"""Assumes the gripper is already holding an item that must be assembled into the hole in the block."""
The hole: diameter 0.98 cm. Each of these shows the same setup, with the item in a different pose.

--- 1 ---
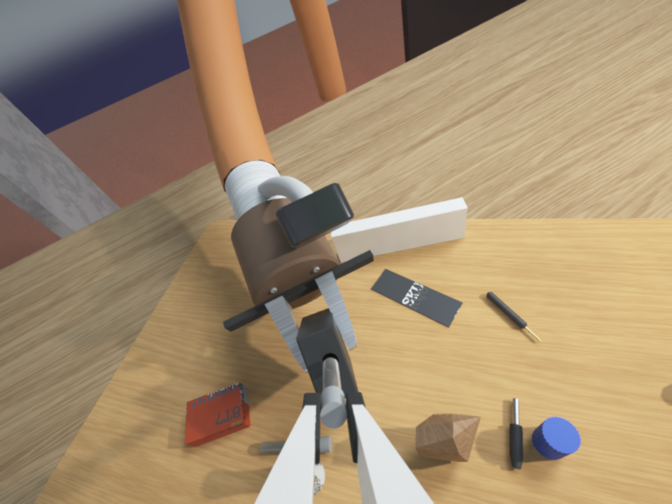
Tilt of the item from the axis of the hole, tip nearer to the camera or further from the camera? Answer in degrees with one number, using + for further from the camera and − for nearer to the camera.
0.0

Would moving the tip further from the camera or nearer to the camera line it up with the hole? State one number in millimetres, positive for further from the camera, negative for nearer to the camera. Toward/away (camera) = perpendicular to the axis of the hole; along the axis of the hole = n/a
0.0
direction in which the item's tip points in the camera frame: [-0.04, -0.01, 1.00]

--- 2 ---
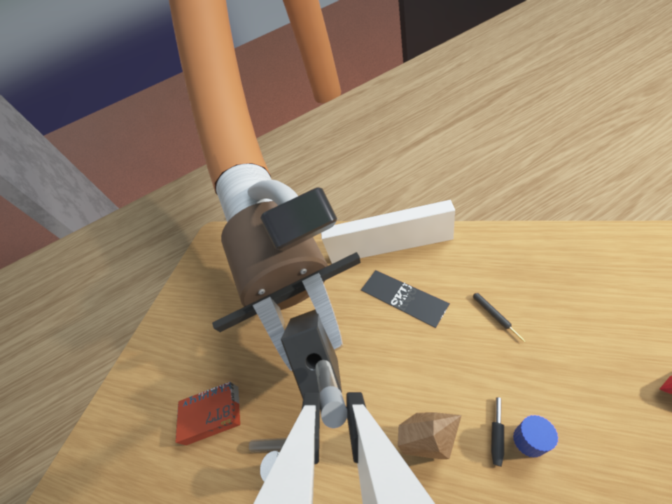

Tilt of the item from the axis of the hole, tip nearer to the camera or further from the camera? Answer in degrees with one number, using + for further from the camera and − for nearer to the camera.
+1.8

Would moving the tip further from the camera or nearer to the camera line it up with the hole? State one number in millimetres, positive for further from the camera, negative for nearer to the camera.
+0.5
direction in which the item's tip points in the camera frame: [-0.12, 0.02, 0.99]

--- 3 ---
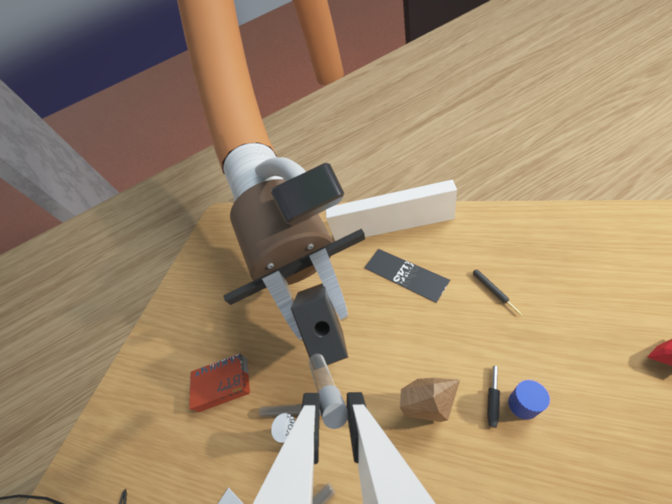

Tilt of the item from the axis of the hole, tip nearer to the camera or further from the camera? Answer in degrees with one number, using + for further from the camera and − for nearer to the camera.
-0.6

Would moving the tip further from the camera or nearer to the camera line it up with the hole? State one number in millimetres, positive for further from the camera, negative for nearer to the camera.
-11.6
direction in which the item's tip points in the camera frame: [-0.20, -0.06, 0.98]

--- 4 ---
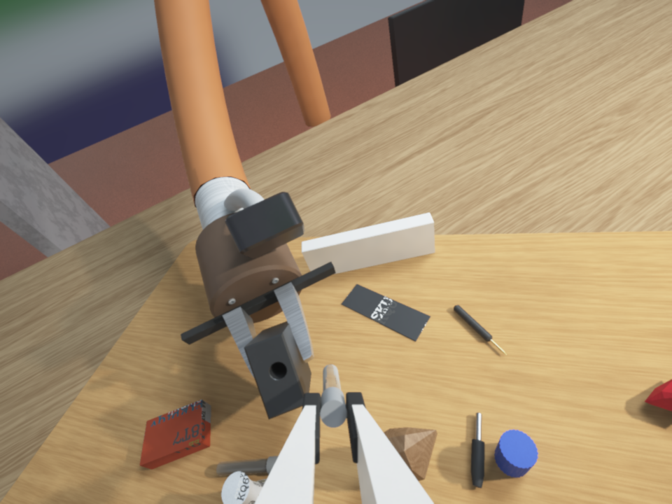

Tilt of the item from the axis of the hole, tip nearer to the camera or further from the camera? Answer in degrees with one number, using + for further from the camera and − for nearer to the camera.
0.0

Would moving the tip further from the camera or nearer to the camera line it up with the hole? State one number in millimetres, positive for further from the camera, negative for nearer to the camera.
+5.8
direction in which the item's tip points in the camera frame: [-0.04, 0.07, 1.00]

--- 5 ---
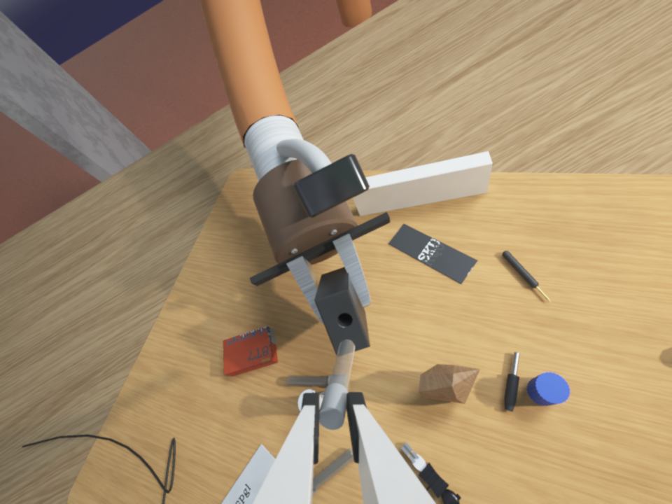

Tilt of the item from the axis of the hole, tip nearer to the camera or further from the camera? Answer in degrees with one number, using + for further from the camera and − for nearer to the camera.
-1.9

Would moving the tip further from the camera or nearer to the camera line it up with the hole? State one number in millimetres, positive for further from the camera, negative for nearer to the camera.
-2.1
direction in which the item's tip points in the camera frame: [0.15, -0.24, 0.96]
